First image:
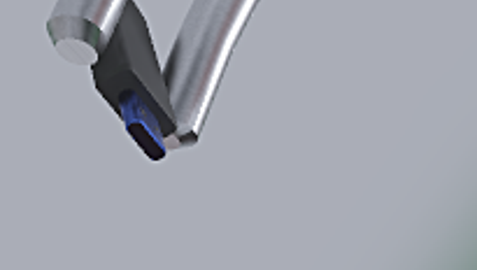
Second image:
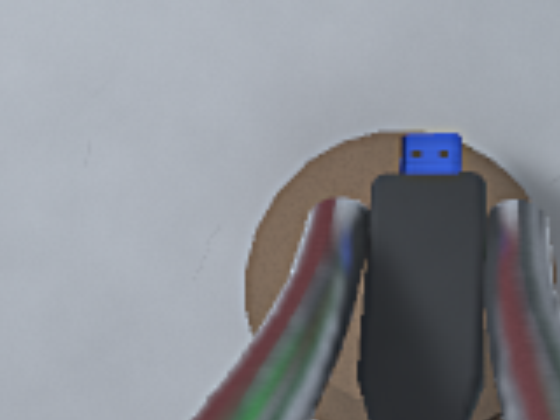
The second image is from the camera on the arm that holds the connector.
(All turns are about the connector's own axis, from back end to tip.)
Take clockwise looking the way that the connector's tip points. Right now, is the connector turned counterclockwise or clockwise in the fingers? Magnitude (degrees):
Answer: Counterclockwise, 4 degrees
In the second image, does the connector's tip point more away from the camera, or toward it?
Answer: Away
